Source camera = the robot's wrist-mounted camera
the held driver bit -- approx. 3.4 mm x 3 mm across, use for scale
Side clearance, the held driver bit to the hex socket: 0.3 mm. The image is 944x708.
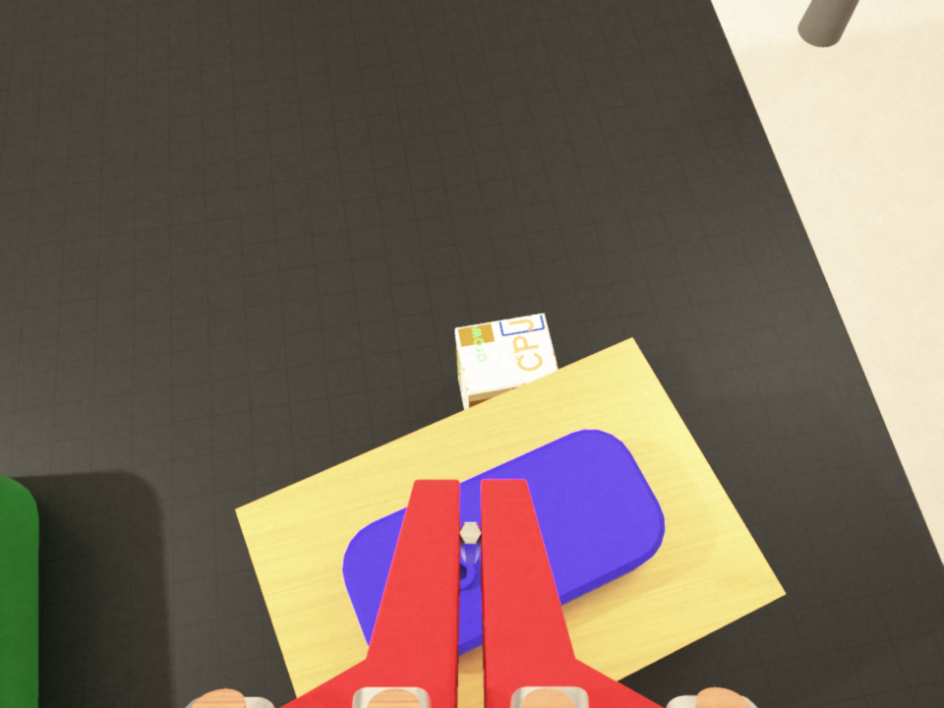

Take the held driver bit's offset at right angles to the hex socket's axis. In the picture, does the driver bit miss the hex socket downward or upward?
It misses downward in the picture.
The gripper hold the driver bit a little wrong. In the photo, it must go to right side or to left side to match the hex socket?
Left side
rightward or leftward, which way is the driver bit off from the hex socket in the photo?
rightward
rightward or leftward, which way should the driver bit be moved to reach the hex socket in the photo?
leftward
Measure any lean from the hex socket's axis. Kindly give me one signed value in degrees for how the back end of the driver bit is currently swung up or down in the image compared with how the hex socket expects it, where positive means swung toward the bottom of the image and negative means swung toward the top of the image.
+5°
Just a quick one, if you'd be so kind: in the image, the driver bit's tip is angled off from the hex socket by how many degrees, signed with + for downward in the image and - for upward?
-5°
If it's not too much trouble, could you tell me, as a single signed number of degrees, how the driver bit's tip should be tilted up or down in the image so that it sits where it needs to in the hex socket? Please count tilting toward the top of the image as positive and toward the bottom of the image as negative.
-5°
